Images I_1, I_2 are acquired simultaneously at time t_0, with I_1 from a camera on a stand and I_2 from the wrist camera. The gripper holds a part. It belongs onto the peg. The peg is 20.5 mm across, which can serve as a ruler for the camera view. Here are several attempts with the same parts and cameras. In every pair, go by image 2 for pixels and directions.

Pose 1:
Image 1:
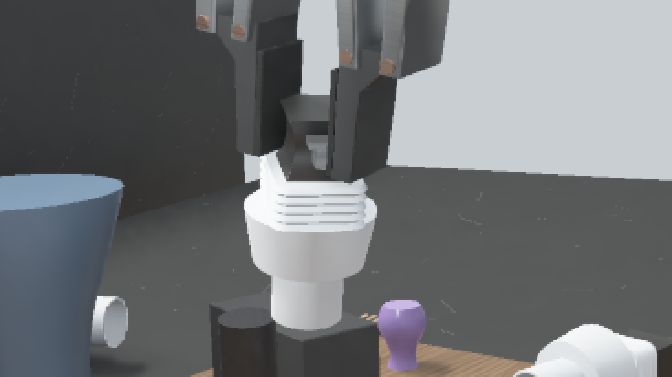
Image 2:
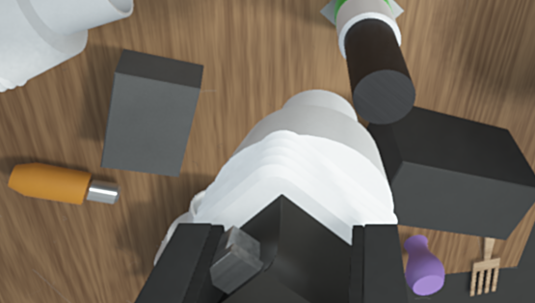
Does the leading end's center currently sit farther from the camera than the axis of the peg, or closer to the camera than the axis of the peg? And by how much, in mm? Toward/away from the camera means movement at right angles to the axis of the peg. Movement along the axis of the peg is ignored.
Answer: Farther, 3.8 mm

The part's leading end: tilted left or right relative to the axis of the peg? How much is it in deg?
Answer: Right, 7°

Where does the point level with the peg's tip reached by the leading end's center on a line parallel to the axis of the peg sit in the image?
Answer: (318, 118)

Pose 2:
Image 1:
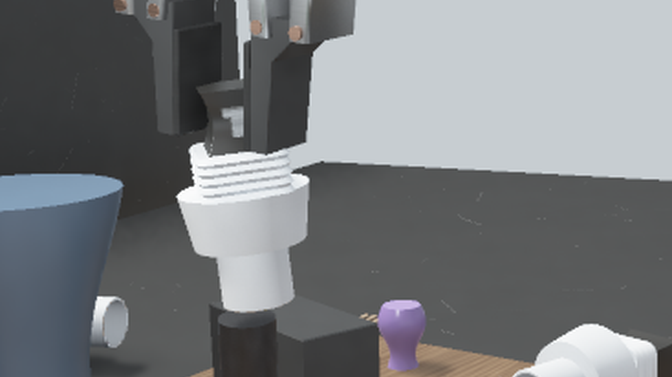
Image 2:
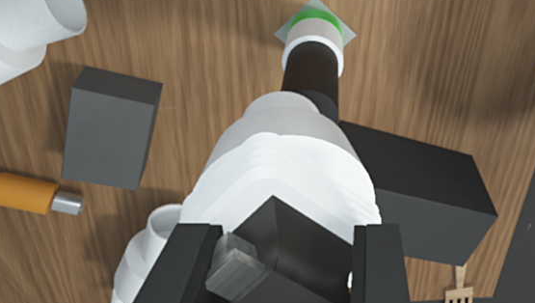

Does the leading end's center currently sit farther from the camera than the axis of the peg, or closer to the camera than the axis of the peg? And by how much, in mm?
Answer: Closer, 0.7 mm

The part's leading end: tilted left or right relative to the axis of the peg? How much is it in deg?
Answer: Left, 6°

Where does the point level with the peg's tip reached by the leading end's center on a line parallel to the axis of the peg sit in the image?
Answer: (284, 112)
